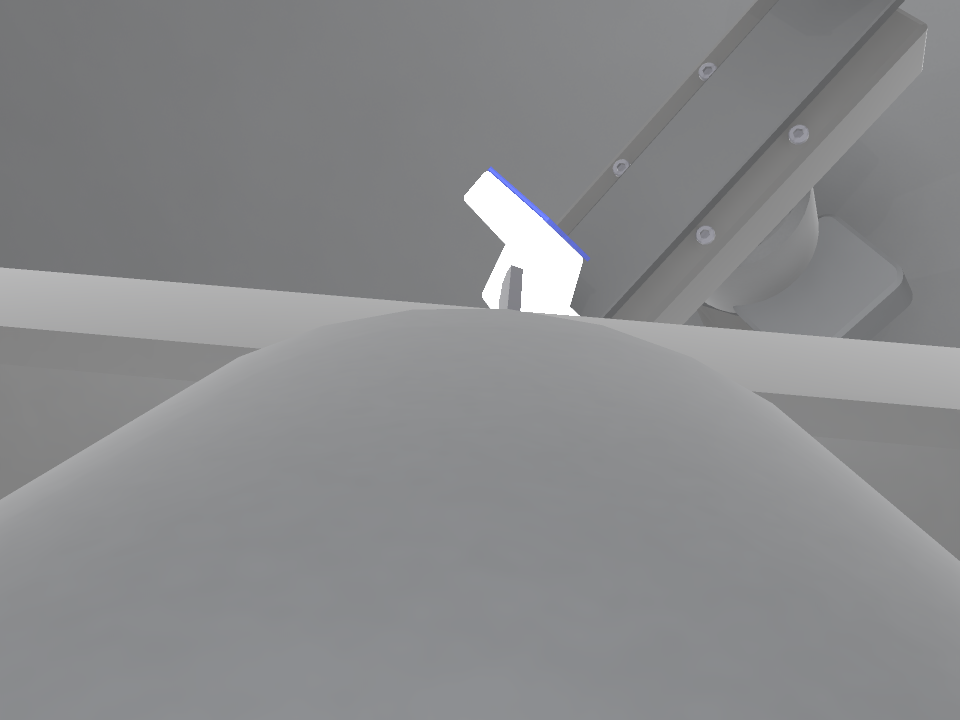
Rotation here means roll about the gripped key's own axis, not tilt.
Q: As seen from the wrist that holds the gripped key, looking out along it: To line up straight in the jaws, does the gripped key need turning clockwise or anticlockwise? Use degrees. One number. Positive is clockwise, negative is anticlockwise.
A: -16
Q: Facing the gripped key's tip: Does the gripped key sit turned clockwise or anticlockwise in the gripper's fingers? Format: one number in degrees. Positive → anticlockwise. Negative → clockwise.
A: 16
